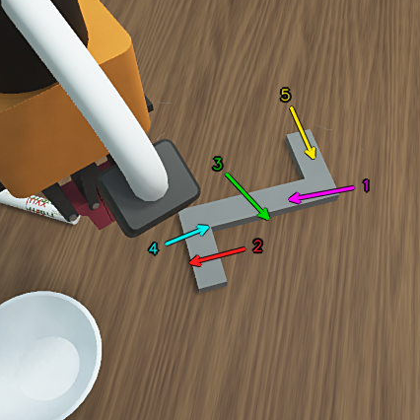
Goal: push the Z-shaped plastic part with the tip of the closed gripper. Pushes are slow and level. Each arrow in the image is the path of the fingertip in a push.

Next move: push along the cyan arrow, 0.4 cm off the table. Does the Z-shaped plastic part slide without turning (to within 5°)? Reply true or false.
true
